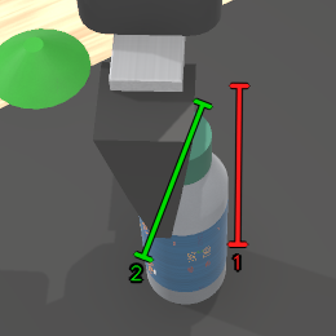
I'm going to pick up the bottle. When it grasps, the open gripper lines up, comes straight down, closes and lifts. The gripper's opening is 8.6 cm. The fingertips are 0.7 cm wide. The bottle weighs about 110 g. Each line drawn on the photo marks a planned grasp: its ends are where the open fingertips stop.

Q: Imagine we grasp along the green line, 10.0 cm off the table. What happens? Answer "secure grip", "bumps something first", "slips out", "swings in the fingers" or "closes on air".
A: secure grip
